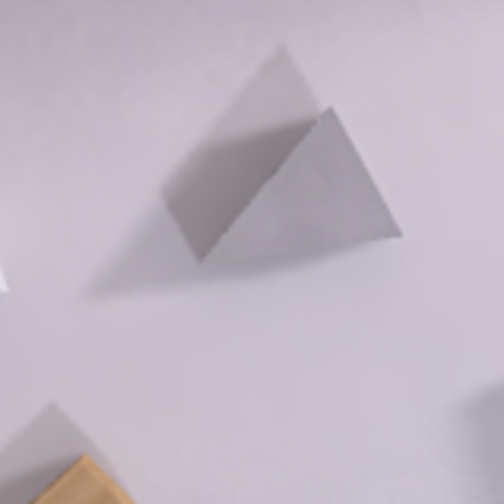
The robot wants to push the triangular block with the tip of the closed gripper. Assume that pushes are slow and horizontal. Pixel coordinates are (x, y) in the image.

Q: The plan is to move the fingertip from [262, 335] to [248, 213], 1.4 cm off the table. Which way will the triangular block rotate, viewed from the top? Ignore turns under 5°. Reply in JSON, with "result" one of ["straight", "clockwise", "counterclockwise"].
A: {"result": "clockwise"}
